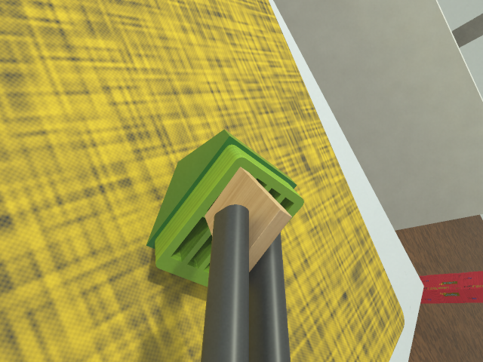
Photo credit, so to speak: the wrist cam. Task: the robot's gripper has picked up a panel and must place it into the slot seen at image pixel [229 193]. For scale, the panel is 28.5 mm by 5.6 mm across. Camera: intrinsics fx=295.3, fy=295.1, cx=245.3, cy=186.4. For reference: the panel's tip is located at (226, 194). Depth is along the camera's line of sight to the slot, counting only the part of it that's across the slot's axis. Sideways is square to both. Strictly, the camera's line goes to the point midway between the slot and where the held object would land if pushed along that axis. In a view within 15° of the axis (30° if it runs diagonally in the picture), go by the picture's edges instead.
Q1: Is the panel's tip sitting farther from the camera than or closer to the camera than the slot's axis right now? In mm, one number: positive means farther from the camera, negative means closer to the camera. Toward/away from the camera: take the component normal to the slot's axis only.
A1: -10.6

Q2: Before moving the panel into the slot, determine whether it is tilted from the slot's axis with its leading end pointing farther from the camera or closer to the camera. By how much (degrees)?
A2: 5° farther

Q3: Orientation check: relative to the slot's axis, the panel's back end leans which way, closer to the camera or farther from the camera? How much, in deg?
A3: 5° closer

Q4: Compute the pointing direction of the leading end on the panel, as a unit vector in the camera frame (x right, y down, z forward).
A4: [-0.29, -0.35, 0.89]

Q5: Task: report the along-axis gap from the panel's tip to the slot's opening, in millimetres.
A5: 17.5

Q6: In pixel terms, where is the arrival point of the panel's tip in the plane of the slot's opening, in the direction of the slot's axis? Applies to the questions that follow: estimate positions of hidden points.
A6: (218, 178)
